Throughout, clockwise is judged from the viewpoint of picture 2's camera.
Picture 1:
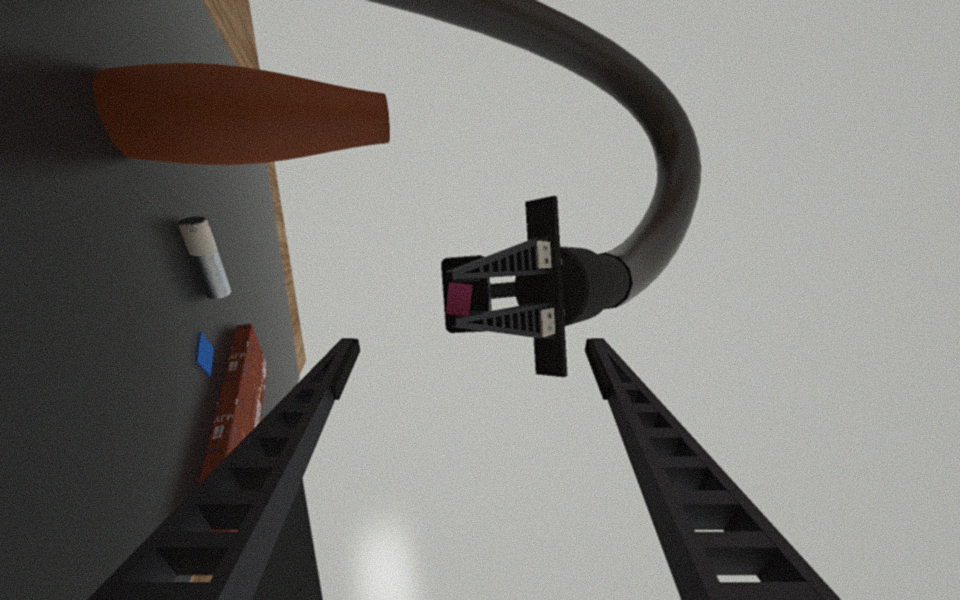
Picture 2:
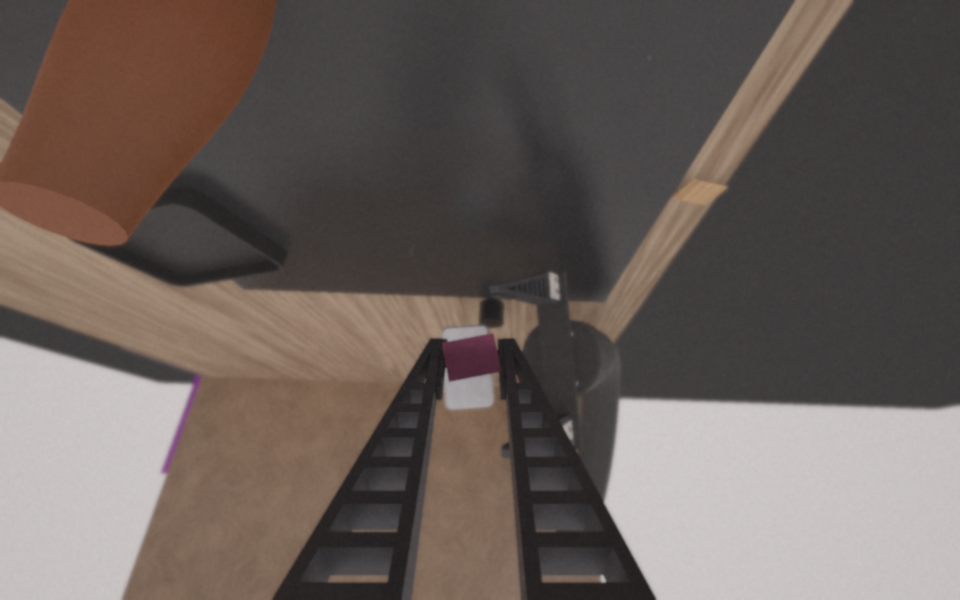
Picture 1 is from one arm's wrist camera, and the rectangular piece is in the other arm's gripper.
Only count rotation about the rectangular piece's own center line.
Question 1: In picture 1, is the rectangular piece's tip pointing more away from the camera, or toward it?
Toward

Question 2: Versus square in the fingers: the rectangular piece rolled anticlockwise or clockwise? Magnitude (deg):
Anticlockwise, 11°

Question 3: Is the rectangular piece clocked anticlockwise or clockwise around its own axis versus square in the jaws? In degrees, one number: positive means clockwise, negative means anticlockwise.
-11
